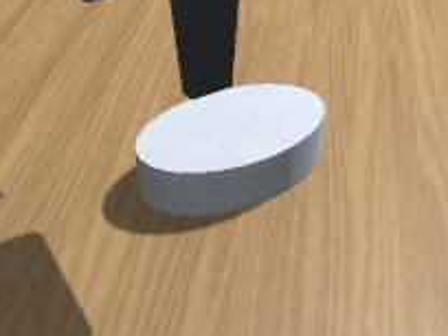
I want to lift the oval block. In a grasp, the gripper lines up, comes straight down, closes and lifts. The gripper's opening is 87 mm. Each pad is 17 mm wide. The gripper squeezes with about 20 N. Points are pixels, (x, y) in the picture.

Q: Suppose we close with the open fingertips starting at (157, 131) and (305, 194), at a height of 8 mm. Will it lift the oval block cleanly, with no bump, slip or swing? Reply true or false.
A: true
